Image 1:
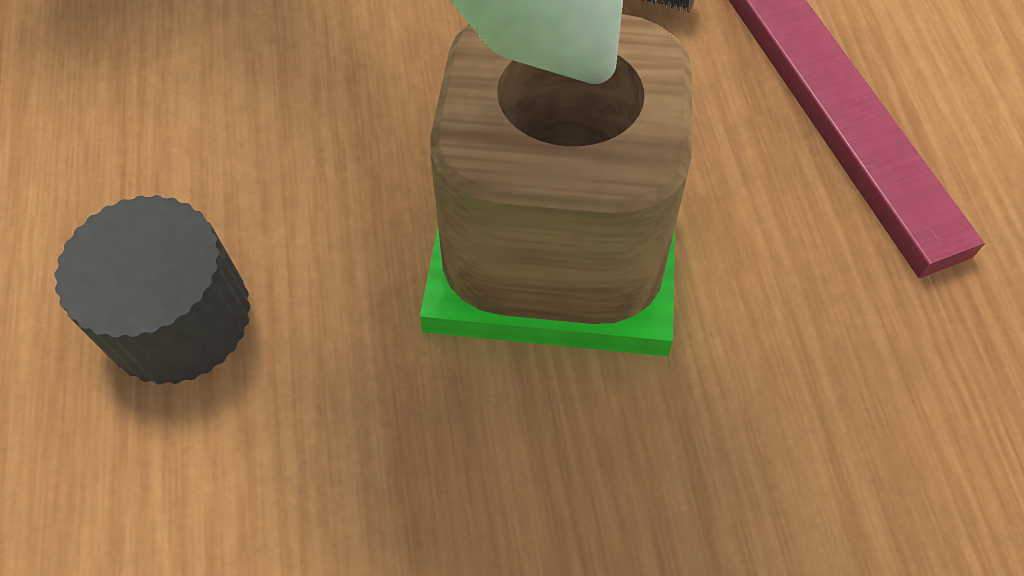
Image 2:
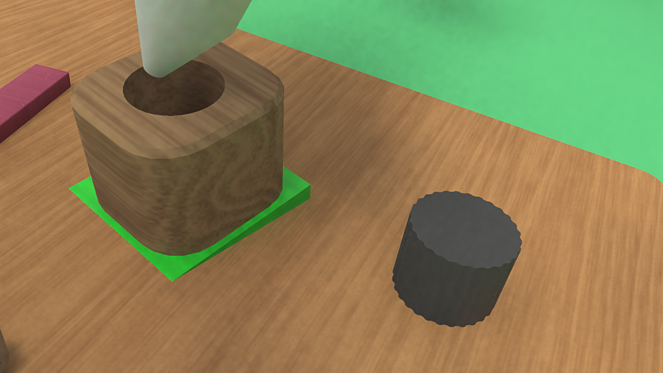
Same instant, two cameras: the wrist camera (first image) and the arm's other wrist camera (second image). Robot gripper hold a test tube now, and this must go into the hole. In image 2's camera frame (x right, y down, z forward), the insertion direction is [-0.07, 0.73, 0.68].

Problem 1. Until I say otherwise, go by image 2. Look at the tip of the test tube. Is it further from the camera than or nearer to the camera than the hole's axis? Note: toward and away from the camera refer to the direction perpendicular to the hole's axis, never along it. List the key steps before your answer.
Image 2: tip at (155, 68), hole at (174, 85)
Image 1: tip at (599, 68), hole at (570, 91)
Let g be the gap along the axis, d the offset away from image 2's camera, and s the offset to the right in image 2
s ≈ -3.7 mm
In image 2 it looks 4.2 mm out along the axis: 0.83 g + 0.56 d + 0.01 s = 4.2
In image 1 it looks 3.7 mm out along the axis: 0.72 g - 0.39 d - 0.58 s = 3.7
Solving: g = 3.5 mm, d = 2.4 mm
Final answer: further
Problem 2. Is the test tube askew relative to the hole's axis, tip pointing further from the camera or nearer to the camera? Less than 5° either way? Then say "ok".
further
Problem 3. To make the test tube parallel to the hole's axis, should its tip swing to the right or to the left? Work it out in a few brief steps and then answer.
Tip at (155, 68)
10 mm back along its center line: (170, 36)
If it were straight, that would be at (149, 28)
The difference has a component of 20.1 px to the right
At about 4.84 px/mm, that's 20.1 / 4.84 = 4.2 mm
Its back end leans asin(4.2 / 10) = 25° that way, so its tip points to the left
Final answer: right
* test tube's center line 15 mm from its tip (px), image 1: (561, 10)
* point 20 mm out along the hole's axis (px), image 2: (164, 3)
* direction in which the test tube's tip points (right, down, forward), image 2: [-0.52, 0.56, 0.65]
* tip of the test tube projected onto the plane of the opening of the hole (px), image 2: (157, 81)
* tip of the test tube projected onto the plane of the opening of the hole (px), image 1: (597, 85)
